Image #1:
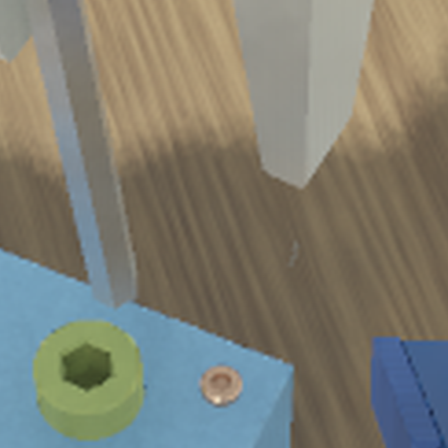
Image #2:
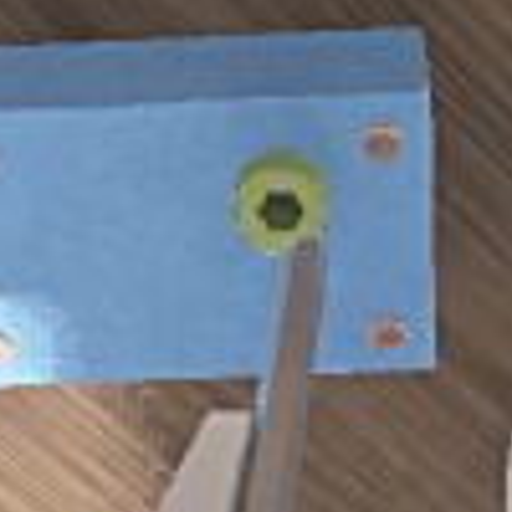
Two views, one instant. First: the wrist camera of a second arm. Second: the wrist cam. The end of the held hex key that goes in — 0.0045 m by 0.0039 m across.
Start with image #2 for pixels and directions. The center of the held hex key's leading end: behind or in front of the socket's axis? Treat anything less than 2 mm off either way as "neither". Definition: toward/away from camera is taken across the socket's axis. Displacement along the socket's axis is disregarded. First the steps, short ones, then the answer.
Image #2: tip at (308, 253), socket at (281, 212)
Image #1: tip at (116, 289), socket at (87, 364)
Let g be the gap along the axis, d the offset away from image #2's camera, and s the offset to the right in image #2
s ≈ 3.2 mm
In image #2 it looks 4.0 mm out along the axis: 0.38 g + 0.93 d - 0.02 s = 4.0
In image #1 it looks 6.4 mm out along the axis: 0.51 g - 0.66 d - 0.55 s = 6.4
Solving: g = 14.2 mm, d = -1.4 mm
Final answer: neither
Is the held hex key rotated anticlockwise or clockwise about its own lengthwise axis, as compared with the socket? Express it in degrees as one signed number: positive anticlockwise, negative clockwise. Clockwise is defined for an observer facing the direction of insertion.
-5
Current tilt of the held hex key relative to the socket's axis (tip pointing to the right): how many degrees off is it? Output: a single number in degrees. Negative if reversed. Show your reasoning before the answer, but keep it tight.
Tip at (308, 253)
30 mm back along its center line: (282, 401)
If it were straight, that would be at (301, 391)
The difference has a component of 18.7 px to the left
At about 11.42 px/mm, that's 18.7 / 11.42 = 1.6 mm
Its tail end leans asin(1.6 / 30) = 3° that way, so its tip points to the right
Final answer: +3
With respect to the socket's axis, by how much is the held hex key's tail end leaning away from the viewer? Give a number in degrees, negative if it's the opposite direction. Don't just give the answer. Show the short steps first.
Tip at (308, 253)
30 mm back along its center line: (282, 401)
If it were straight, that would be at (301, 391)
The difference has a component of 11.2 px away from the viewer
At about 10.03 px/mm, that's 11.2 / 10.03 = 1.1 mm
Its tail end leans asin(1.1 / 30) = 2° that way, so its tip points toward the viewer
Final answer: +2
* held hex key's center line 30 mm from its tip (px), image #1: (71, 81)
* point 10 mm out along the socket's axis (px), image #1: (80, 310)
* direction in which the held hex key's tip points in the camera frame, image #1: [0.11, 0.52, 0.85]
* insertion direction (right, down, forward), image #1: [0.04, 0.52, 0.85]
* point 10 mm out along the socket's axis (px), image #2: (277, 248)
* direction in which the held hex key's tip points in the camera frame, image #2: [0.08, -0.51, 0.86]
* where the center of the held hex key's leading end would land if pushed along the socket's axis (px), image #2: (311, 202)
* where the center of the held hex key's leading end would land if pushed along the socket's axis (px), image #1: (123, 368)
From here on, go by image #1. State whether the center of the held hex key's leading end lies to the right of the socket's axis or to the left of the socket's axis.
right
